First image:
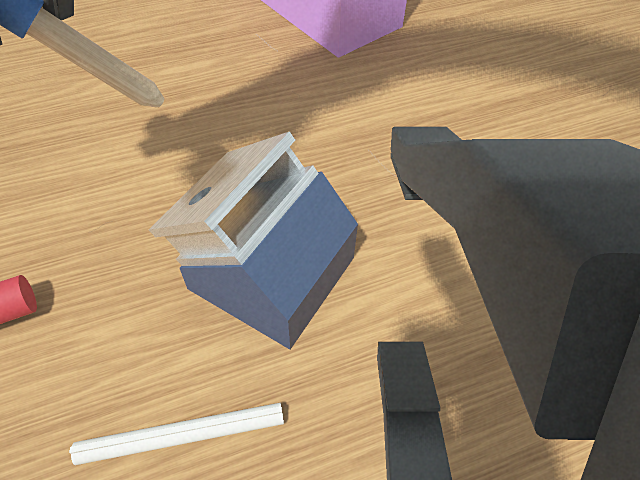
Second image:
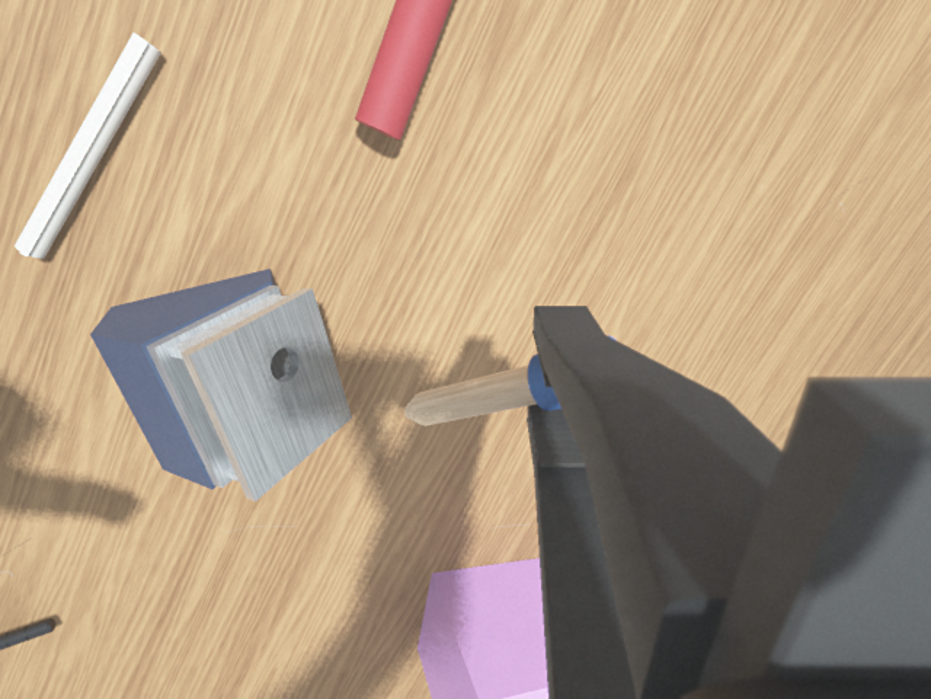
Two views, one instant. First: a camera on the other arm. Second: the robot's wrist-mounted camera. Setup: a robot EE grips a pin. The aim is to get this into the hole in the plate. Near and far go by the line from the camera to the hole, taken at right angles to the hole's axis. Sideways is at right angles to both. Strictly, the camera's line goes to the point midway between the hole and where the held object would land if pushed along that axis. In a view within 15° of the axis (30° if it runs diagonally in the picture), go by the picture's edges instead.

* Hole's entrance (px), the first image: (199, 195)
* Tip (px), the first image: (161, 102)
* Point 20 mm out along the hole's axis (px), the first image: (168, 158)
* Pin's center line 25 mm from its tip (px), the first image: (108, 68)
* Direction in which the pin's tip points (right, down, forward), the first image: [0.71, 0.42, 0.56]
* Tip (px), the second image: (409, 411)
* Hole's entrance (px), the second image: (285, 364)
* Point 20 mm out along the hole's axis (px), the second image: (327, 372)
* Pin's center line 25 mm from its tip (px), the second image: (463, 399)
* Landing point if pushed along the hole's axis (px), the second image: (332, 395)
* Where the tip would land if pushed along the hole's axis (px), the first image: (214, 169)

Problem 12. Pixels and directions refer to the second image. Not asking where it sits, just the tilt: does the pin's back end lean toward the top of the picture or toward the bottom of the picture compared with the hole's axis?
Up

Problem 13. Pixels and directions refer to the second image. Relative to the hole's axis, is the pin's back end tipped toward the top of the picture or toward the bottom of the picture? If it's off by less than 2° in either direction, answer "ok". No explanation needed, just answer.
Up

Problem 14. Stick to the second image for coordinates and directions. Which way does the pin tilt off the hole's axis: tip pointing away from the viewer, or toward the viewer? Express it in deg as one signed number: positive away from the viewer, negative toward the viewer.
13

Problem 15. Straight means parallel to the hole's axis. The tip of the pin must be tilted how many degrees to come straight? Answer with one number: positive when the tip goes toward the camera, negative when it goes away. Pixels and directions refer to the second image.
+13°

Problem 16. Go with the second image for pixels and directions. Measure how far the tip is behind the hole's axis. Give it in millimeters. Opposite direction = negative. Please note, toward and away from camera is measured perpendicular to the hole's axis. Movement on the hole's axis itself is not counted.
26

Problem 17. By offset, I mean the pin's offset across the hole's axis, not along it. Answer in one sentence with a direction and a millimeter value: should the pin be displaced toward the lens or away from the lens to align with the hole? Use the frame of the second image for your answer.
It should be displaced 26 mm toward the lens.

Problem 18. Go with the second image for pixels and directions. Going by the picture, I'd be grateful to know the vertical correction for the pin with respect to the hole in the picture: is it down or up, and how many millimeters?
Up, 7 mm

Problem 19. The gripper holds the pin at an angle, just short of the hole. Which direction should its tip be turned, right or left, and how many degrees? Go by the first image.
Left, 20 degrees

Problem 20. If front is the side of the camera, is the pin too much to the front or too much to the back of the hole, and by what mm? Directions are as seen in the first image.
Too much to the back, 24 mm.

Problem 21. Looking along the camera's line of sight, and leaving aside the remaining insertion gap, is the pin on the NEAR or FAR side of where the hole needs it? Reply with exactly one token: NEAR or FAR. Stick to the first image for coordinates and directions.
FAR
